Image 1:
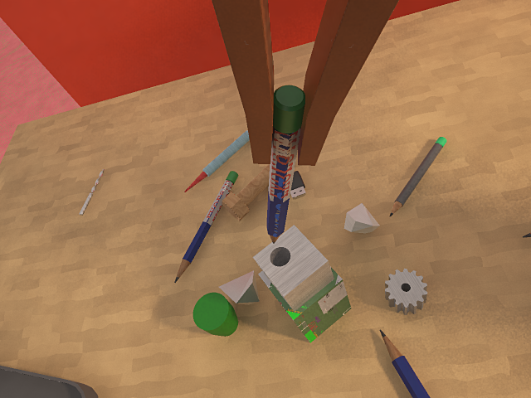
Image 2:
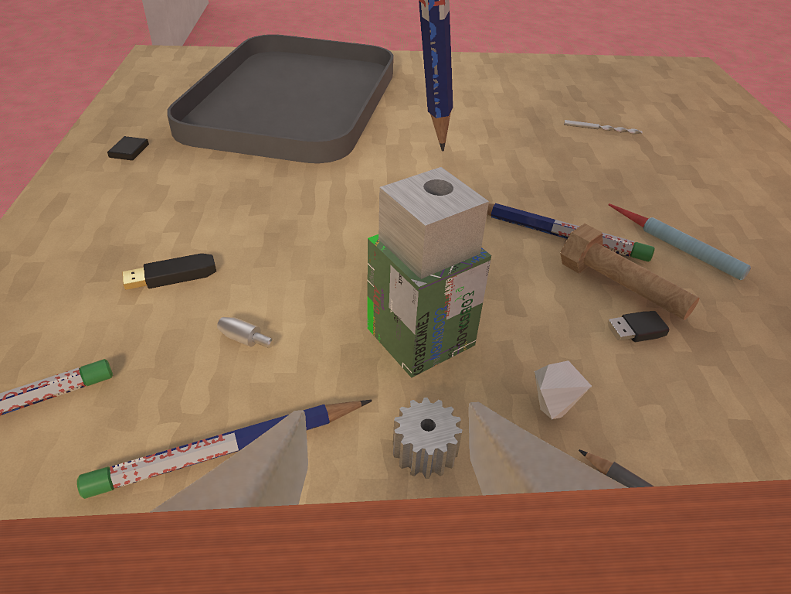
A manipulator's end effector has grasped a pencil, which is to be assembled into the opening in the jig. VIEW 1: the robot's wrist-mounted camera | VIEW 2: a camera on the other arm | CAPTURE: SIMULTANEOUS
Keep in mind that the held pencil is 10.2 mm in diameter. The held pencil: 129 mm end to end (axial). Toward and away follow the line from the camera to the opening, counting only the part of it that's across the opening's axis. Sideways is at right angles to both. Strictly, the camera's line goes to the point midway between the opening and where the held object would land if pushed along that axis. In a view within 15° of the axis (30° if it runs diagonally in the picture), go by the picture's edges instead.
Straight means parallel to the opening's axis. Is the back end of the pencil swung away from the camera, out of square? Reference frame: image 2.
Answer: No

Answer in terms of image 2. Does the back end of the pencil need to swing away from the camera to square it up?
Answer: Yes

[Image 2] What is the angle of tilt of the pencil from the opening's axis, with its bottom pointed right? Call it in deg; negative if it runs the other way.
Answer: +6

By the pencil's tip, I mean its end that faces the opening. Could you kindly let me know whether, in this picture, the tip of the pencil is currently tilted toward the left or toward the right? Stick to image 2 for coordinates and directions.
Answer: The tip is tilted toward the right.

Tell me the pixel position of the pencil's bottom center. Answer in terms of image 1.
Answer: (273, 242)

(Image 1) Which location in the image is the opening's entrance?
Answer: (280, 256)

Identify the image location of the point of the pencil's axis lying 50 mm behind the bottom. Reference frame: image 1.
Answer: (277, 207)

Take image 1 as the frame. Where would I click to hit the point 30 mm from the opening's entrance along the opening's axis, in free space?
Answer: (267, 234)

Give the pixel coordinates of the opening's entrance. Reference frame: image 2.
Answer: (438, 187)

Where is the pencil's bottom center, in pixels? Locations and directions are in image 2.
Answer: (442, 150)

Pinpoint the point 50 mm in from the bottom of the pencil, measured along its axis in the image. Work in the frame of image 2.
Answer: (436, 49)

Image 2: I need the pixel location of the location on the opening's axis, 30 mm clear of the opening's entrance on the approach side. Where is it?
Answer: (444, 125)

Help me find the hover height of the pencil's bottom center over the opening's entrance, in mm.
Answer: 18.8 mm

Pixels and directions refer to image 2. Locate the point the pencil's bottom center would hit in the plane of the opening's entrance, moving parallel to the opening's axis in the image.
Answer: (439, 188)

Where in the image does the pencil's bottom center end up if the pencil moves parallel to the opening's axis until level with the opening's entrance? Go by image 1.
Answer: (281, 256)

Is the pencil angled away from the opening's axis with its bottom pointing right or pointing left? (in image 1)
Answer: left

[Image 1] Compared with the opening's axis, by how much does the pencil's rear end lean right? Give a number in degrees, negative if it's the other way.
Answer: +11
